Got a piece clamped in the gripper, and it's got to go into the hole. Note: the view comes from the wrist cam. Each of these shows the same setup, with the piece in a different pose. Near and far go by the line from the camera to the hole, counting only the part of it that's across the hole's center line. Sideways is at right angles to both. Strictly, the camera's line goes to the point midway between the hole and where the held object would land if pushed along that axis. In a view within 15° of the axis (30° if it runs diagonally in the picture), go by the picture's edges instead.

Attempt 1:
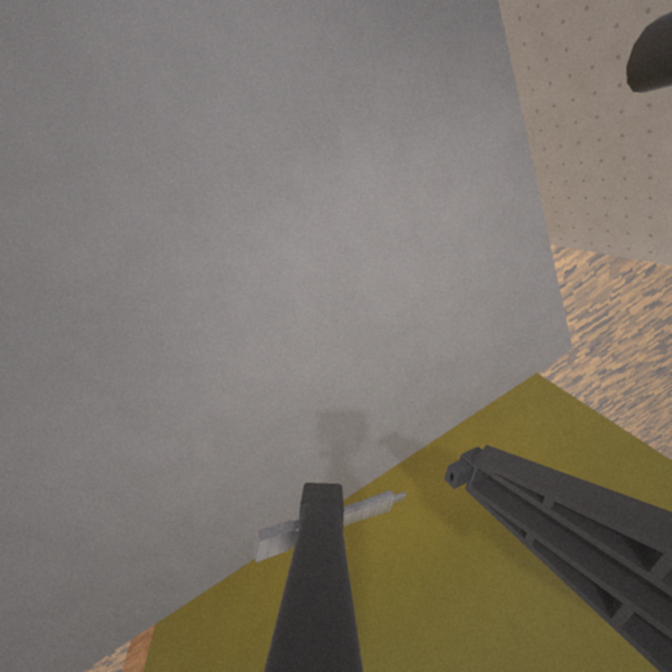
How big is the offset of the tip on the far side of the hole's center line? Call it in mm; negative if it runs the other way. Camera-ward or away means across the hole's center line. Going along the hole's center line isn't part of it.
7

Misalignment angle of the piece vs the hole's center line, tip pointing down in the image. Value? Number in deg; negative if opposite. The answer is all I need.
5

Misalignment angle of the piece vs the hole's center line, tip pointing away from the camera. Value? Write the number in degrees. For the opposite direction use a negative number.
9

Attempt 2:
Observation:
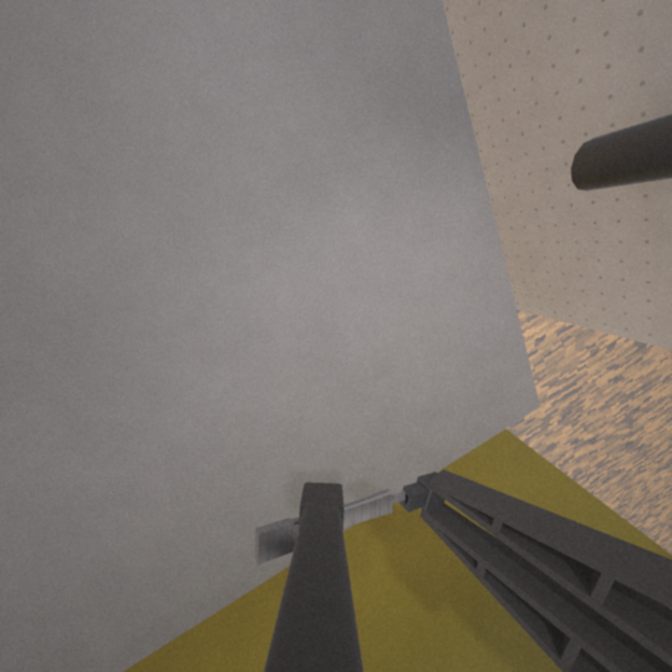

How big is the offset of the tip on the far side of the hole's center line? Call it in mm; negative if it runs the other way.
-2

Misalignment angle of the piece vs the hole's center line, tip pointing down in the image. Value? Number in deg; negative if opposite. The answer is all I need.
-1

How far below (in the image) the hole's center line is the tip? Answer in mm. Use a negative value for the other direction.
-2

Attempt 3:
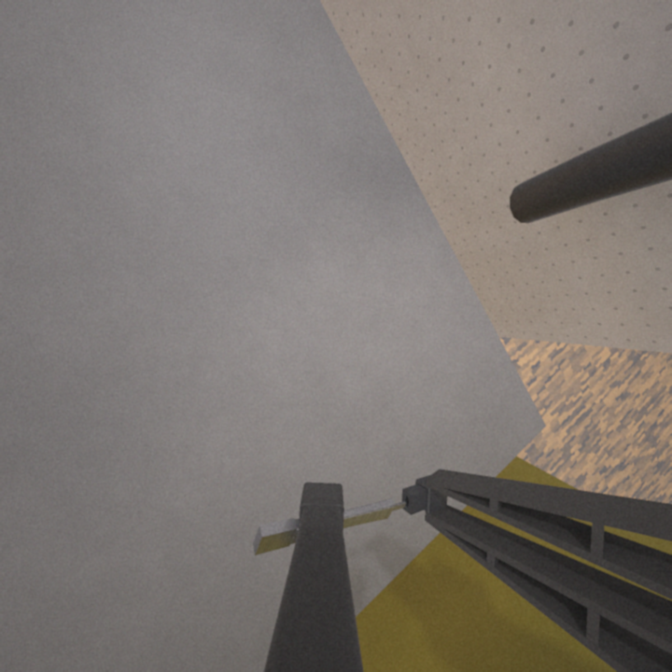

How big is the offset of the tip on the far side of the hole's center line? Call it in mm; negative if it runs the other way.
-1

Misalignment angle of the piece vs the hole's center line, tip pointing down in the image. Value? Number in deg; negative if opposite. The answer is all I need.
4

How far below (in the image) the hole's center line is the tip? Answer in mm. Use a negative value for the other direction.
1

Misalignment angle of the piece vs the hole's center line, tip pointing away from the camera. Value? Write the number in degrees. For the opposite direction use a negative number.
3

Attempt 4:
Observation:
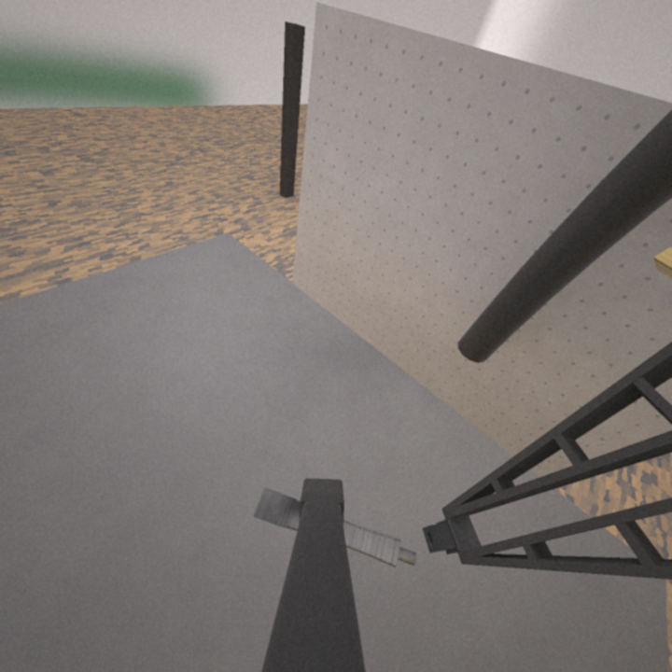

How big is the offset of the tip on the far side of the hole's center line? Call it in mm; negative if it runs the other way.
-1

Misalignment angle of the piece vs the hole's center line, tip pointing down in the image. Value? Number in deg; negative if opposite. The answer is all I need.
21

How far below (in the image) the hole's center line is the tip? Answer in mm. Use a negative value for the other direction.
6

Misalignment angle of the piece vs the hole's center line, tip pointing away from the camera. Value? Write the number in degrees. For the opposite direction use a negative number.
-1

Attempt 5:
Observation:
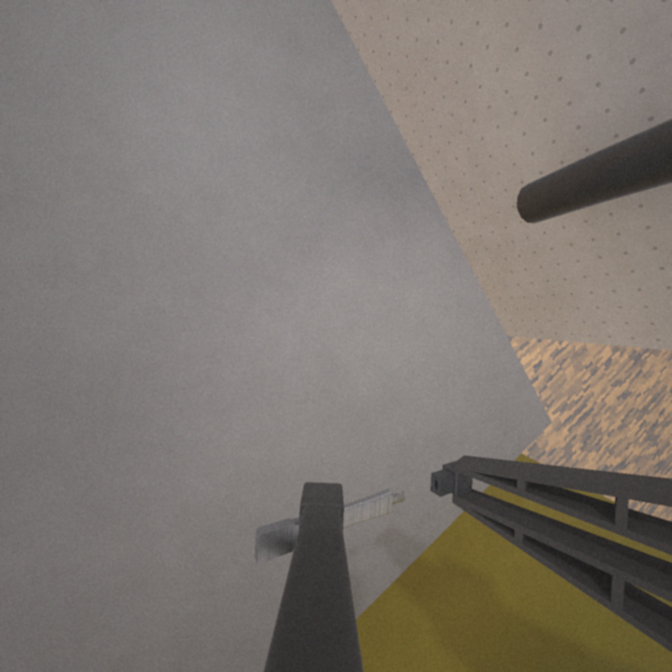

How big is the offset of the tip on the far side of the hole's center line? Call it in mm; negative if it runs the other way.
0

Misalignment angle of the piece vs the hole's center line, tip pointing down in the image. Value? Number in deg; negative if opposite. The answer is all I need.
0

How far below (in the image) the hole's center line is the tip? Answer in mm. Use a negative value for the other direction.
0

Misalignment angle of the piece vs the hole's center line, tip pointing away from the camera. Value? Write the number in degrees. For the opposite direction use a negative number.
0

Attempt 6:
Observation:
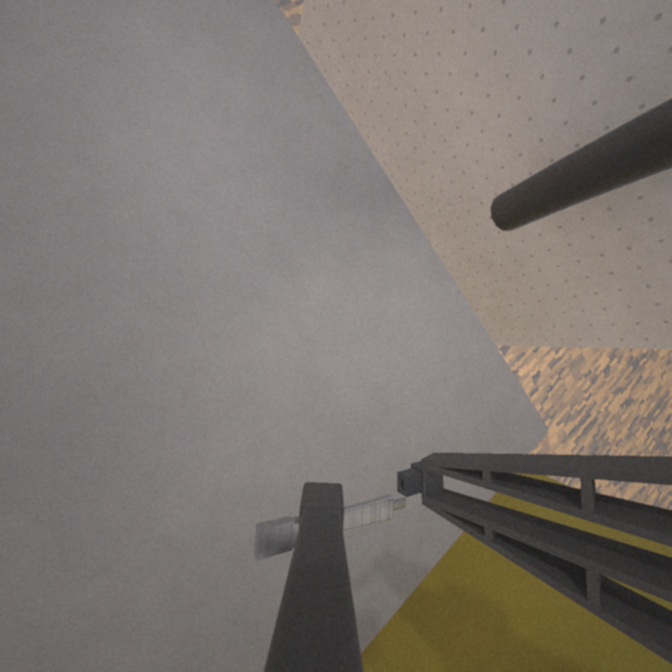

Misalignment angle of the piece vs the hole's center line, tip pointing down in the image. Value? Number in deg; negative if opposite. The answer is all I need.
3

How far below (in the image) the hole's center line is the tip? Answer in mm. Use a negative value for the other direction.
7
